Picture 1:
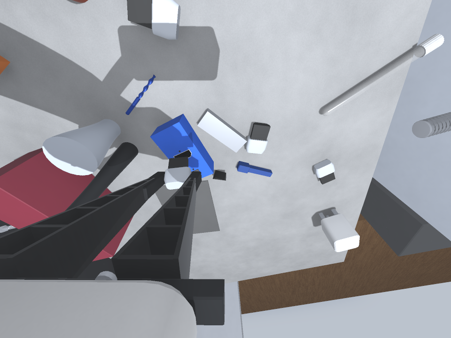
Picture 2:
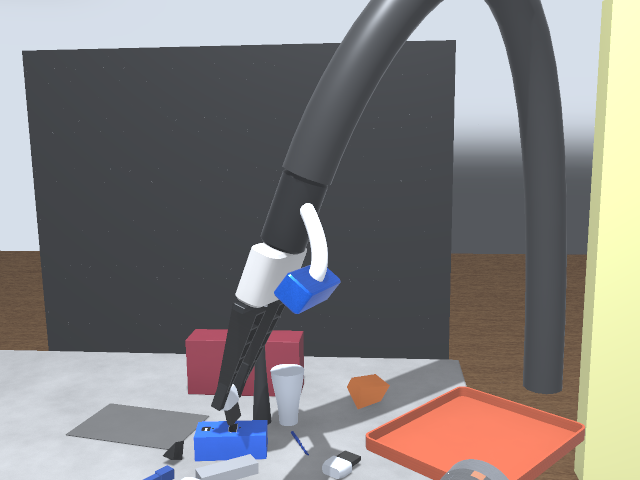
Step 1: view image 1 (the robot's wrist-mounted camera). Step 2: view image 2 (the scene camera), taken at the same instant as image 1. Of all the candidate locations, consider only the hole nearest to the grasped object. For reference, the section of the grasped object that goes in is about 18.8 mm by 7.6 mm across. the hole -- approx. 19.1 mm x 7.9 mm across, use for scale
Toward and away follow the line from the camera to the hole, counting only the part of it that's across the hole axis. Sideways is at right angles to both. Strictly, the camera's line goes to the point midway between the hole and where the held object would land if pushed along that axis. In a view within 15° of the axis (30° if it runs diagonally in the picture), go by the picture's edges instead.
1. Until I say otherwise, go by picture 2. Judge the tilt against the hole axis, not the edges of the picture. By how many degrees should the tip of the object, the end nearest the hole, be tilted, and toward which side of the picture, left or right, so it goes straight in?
10° to the left

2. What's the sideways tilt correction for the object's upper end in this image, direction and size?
Right, 10°

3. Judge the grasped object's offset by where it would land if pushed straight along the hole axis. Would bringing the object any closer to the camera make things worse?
No

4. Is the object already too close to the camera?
No

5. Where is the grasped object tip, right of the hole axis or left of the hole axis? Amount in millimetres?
Right, 1 mm

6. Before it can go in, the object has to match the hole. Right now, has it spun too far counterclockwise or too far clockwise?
clockwise

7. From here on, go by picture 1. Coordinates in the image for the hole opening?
(183, 156)

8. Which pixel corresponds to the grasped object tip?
(179, 160)

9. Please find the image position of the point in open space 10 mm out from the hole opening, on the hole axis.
(181, 161)

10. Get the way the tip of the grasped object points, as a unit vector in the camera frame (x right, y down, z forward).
[-0.17, -0.70, 0.69]

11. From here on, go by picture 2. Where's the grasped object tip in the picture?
(233, 420)

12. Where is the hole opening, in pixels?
(233, 428)

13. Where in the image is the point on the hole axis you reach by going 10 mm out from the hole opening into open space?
(232, 418)

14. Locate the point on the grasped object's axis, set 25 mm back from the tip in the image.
(228, 397)

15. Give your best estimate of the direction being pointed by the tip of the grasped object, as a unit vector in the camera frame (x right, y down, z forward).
[0.19, 0.96, 0.22]

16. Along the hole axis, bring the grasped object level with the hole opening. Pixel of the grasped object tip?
(233, 426)

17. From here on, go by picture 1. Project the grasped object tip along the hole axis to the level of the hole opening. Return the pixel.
(180, 156)
